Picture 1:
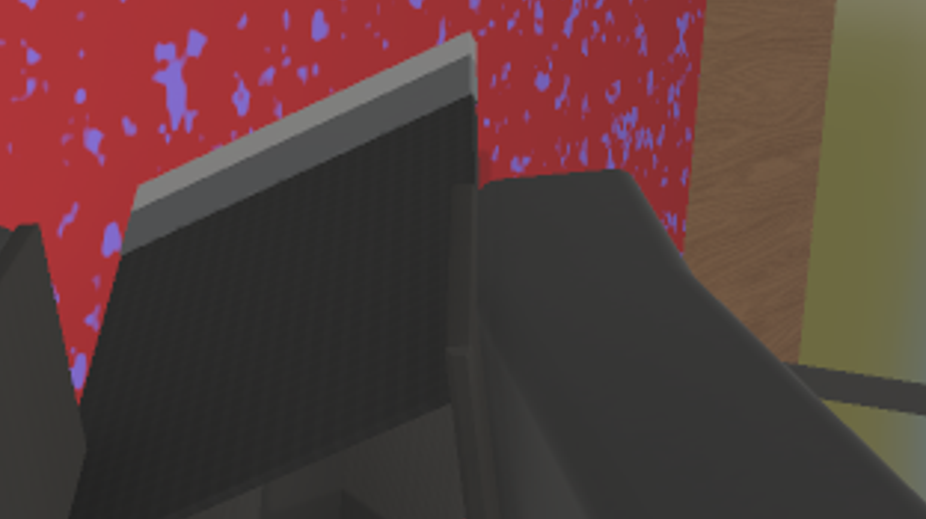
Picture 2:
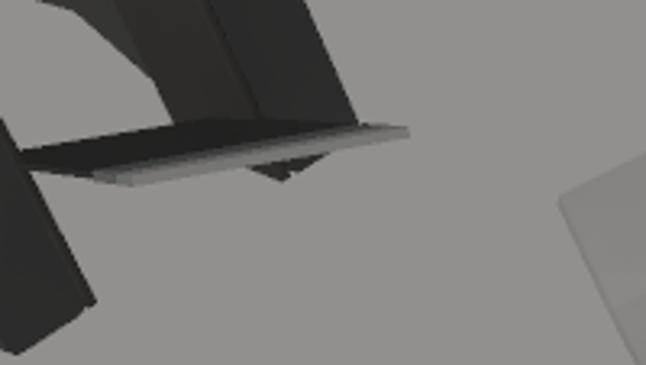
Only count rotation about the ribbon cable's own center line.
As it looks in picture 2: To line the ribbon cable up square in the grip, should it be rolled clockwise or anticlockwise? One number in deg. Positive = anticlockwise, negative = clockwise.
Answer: 22
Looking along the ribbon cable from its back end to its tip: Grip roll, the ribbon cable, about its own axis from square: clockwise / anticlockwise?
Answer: Anticlockwise
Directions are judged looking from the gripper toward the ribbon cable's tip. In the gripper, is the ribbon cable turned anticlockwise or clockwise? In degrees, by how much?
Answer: Anticlockwise, 22°
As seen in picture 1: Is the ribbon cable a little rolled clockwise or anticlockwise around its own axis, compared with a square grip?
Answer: Anticlockwise
